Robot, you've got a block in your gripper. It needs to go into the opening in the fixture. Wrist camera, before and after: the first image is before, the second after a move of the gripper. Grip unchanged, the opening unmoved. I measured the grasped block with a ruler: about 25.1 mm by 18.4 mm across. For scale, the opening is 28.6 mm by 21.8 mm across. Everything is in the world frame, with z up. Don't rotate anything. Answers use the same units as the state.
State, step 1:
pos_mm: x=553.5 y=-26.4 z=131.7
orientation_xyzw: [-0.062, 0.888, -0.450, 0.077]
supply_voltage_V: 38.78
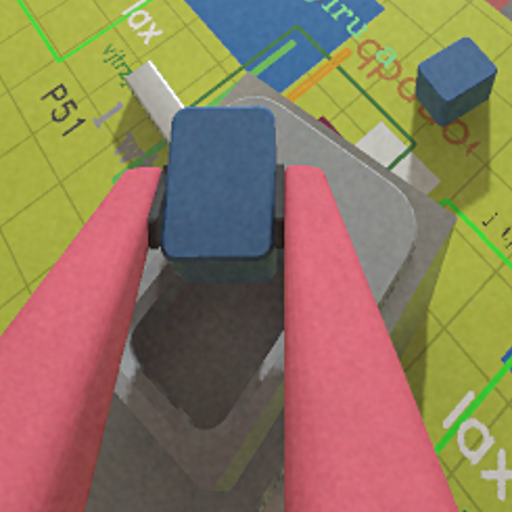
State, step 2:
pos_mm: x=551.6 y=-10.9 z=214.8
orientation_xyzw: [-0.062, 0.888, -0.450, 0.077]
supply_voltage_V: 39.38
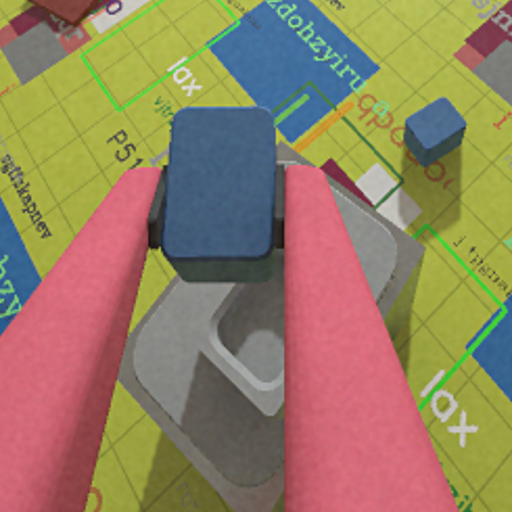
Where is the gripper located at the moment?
x=551.6 y=-10.9 z=214.8
